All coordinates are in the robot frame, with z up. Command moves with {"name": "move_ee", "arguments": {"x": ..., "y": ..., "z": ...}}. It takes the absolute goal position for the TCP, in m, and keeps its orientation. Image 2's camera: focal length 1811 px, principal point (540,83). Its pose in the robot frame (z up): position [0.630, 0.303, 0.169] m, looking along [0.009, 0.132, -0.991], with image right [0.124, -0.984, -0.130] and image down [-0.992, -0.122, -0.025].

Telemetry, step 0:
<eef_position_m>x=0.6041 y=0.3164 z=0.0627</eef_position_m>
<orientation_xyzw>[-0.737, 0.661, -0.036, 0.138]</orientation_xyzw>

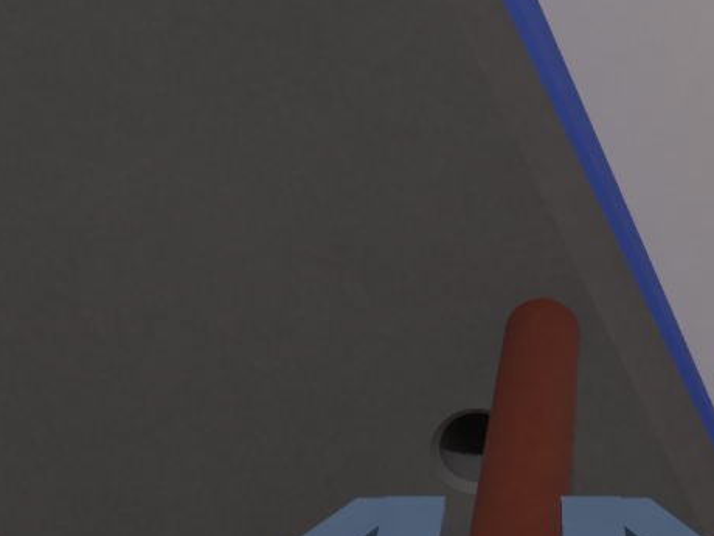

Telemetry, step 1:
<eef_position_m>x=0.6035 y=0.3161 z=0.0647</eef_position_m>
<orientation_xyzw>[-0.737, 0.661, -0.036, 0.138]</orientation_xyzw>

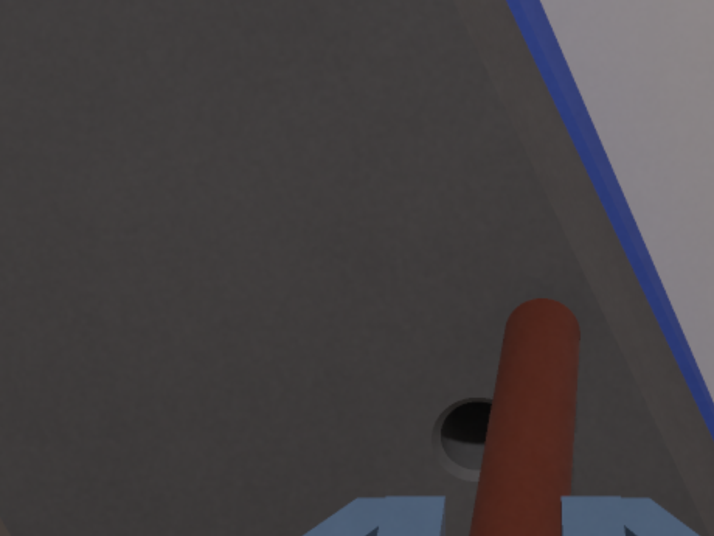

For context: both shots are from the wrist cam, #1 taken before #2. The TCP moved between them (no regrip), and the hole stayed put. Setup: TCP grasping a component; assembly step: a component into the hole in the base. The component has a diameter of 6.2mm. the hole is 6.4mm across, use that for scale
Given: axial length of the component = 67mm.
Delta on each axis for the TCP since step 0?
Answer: x=-0.0006 y=-0.0003 z=0.0020
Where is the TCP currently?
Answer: x=0.6035 y=0.3161 z=0.0647
